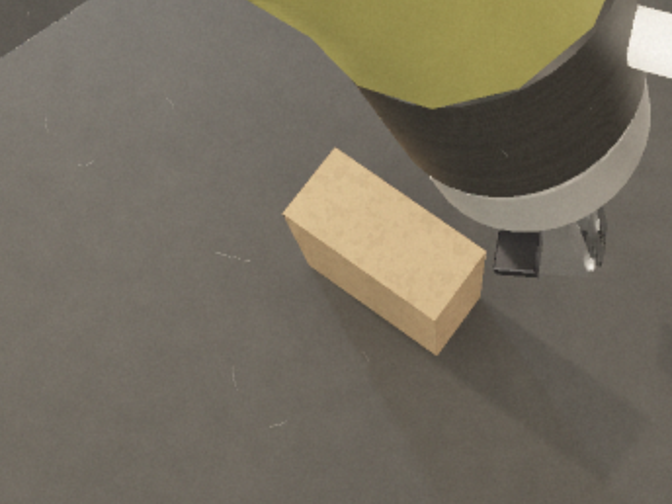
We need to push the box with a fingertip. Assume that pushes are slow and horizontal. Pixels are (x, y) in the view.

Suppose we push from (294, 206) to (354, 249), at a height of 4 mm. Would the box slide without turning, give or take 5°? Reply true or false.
true
